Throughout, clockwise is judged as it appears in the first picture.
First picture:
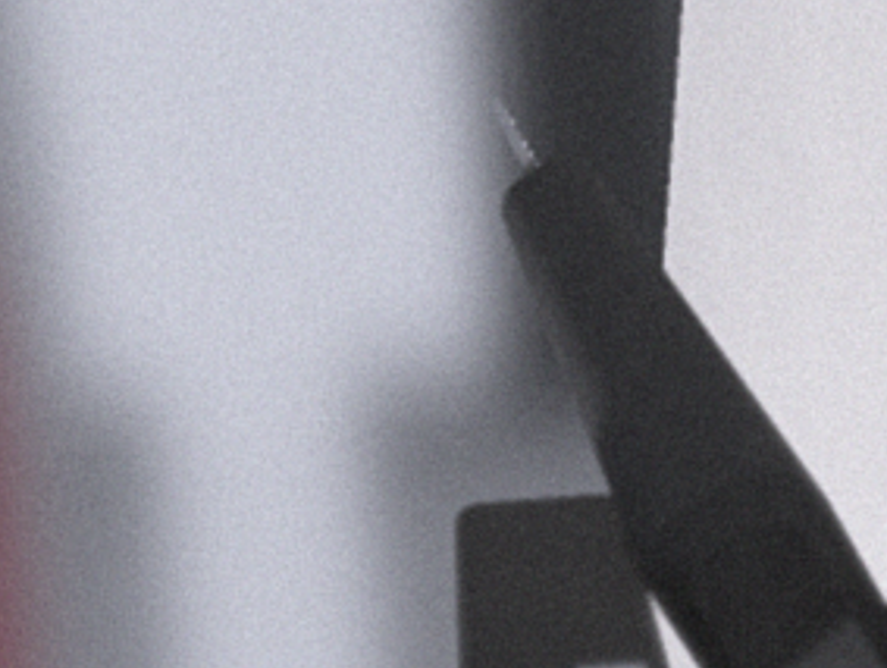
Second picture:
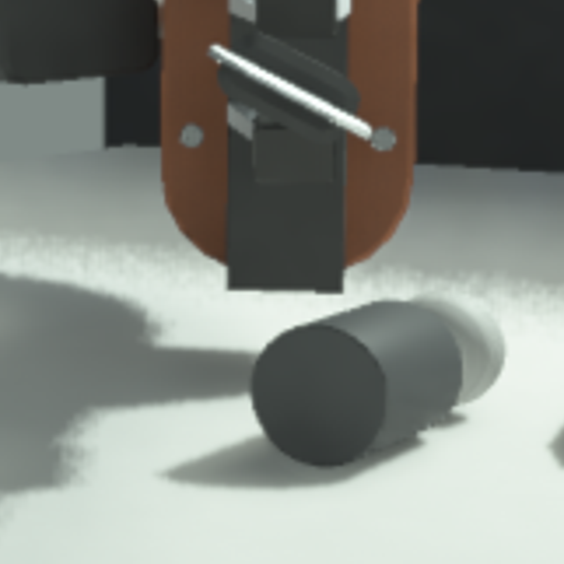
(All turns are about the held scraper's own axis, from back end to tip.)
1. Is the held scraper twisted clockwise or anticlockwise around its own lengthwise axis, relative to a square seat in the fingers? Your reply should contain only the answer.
anticlockwise
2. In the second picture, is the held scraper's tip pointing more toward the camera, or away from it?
toward
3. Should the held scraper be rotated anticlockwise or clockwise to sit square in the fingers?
clockwise
